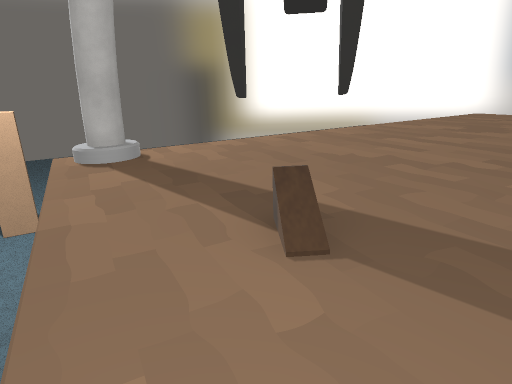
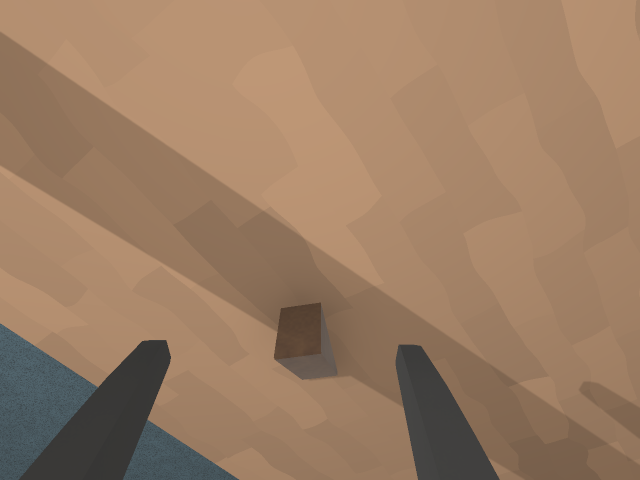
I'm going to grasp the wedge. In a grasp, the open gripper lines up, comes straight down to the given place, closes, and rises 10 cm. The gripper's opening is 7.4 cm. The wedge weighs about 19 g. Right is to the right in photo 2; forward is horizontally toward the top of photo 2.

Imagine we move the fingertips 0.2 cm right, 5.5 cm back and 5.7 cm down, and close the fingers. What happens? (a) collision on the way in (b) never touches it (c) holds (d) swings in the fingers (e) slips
c
